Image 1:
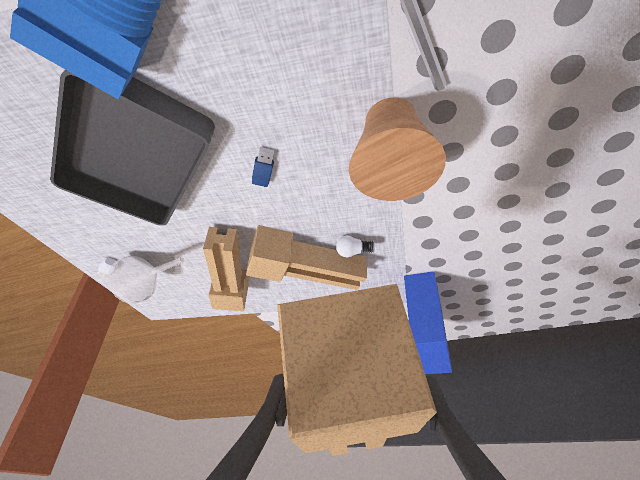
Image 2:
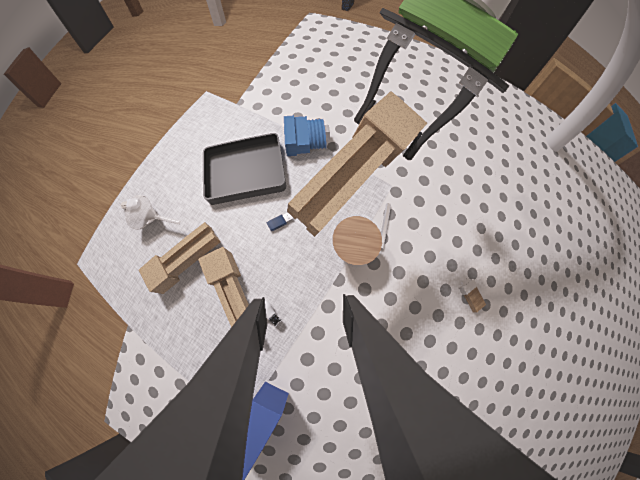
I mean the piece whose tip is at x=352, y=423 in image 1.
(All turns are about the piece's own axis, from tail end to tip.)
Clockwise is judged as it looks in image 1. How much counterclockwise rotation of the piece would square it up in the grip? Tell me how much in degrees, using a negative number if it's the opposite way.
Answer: -11
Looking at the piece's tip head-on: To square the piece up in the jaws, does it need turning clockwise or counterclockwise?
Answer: counterclockwise
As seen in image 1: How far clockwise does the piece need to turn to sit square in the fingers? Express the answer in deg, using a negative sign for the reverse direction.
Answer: 11
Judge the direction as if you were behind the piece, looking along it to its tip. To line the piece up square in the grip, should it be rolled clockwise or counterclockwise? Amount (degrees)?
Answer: clockwise, 11°
